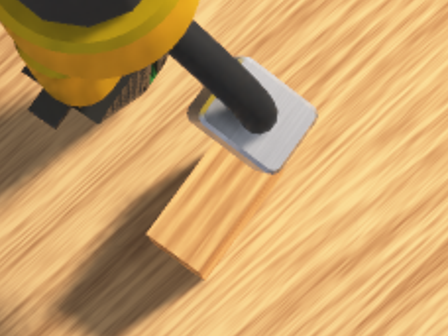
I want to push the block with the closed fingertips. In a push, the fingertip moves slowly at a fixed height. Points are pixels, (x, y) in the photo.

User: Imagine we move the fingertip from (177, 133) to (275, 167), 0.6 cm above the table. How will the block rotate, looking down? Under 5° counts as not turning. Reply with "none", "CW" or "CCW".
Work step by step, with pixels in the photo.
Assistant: In the photo, it goes mostly right.
The center of mass is at (216, 202). Projected to the push's height, it's at (218, 206).
The push's line passes above the center of mass.
Pushing right, above the center of mass, turns it clockwise.
Answer: CW
